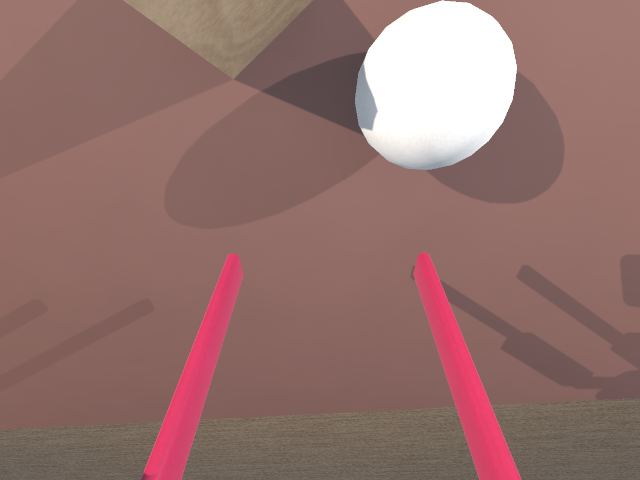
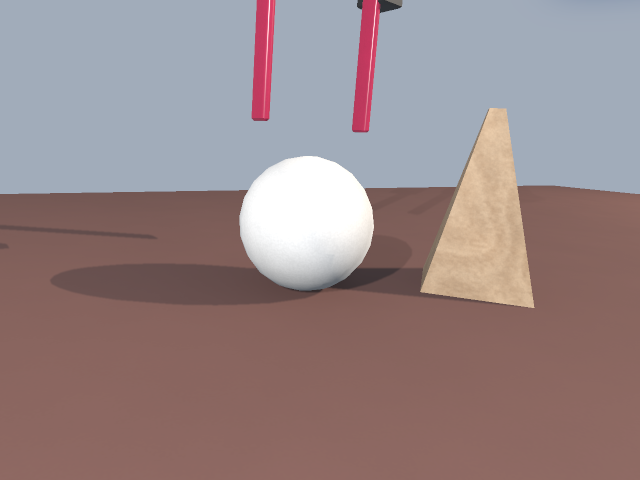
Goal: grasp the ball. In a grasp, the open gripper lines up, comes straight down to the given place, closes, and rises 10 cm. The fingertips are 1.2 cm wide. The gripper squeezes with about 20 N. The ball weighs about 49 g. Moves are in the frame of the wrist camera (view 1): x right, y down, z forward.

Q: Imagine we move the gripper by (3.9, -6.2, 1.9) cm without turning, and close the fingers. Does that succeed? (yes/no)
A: yes

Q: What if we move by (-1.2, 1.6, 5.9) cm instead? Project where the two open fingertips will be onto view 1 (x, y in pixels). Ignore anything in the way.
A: (246, 283) and (358, 283)

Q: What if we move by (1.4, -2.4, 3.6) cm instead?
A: (290, 207) and (420, 206)

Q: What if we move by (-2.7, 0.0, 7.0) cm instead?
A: (227, 254) and (331, 254)

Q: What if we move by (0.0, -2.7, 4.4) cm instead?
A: (264, 204) and (387, 203)
